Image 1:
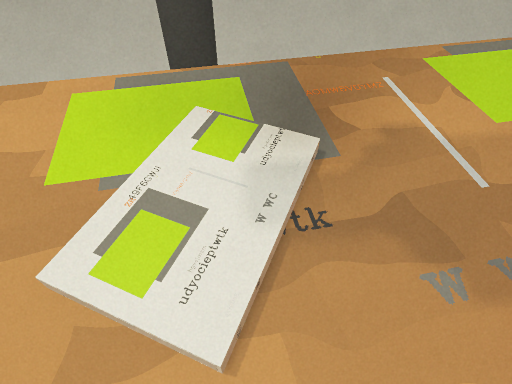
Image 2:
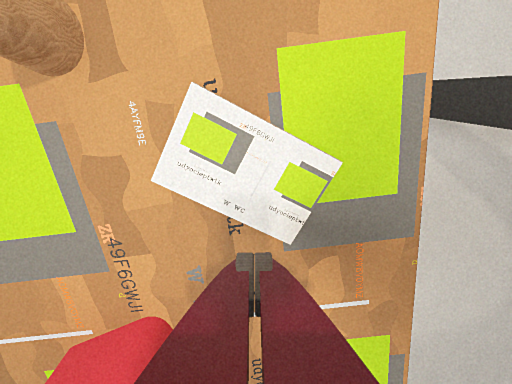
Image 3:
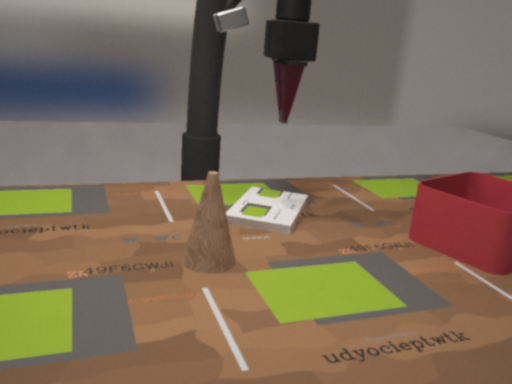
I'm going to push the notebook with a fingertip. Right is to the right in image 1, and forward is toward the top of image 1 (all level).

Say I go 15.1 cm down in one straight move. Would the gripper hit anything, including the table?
Yes
